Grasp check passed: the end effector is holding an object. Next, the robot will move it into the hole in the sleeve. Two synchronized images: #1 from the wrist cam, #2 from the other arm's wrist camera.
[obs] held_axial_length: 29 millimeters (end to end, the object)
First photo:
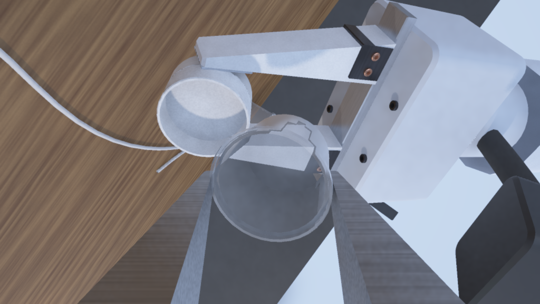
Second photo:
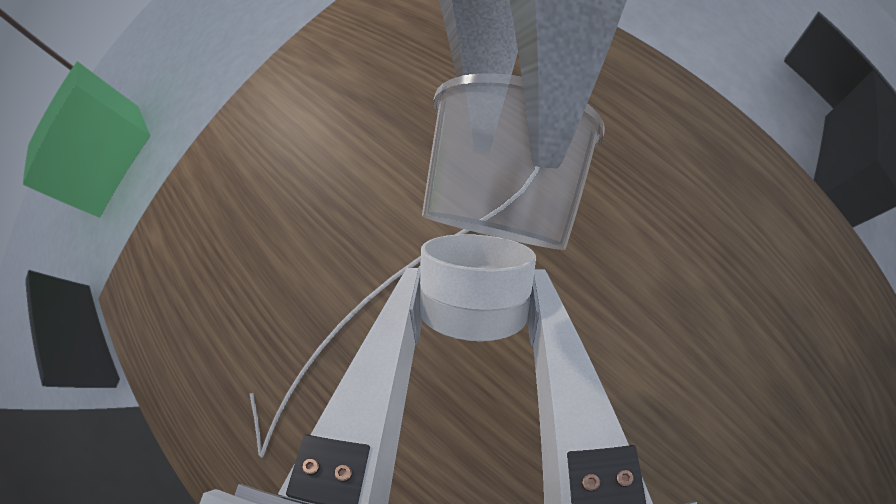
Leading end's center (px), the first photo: (286, 155)
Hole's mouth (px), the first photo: (203, 120)
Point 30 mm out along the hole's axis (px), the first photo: (191, 164)
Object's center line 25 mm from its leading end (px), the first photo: (271, 183)
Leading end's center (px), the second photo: (493, 233)
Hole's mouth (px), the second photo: (478, 249)
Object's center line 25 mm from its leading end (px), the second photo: (516, 130)
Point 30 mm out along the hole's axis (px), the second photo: (485, 158)
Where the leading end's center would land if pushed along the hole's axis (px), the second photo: (488, 292)
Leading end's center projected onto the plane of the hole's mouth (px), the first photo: (285, 134)
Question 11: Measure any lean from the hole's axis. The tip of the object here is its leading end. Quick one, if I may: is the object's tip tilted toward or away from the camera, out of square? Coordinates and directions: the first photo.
Away
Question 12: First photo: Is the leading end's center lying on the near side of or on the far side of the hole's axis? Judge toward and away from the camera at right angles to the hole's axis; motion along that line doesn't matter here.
Far side
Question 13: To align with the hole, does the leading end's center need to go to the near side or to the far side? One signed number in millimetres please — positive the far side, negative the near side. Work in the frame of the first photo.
-2.8
